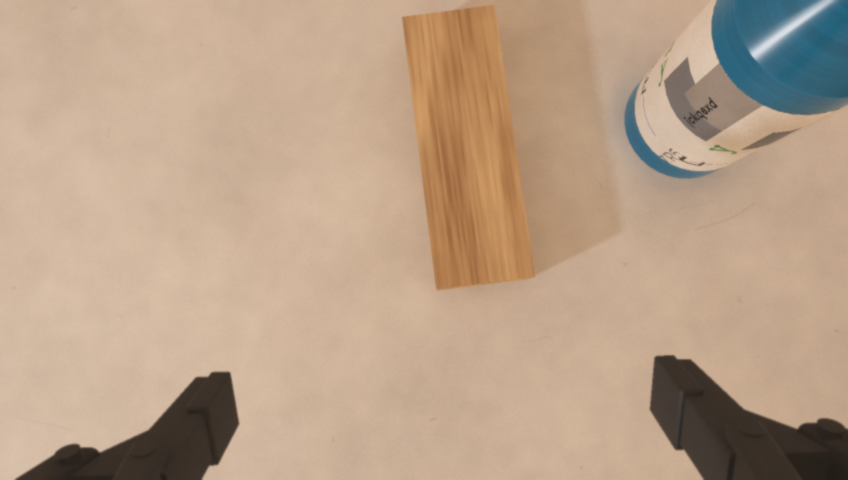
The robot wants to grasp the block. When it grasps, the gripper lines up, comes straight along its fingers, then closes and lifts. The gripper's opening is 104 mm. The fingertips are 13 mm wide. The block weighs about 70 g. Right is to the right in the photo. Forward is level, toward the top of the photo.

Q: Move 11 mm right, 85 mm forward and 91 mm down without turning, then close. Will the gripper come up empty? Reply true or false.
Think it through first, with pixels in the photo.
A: Open fingertips: (345, 163) and (588, 152)
Their height above the table: 29 mm
Way in: clear.
Between the pads: nothing. They close 5 mm short of it.
Answer: true

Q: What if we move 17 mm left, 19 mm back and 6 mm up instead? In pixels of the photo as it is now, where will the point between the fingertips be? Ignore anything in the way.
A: (368, 474)

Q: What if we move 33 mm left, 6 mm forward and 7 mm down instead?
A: (316, 363)

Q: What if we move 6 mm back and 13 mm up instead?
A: (442, 426)

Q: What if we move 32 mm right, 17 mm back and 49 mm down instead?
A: (538, 422)
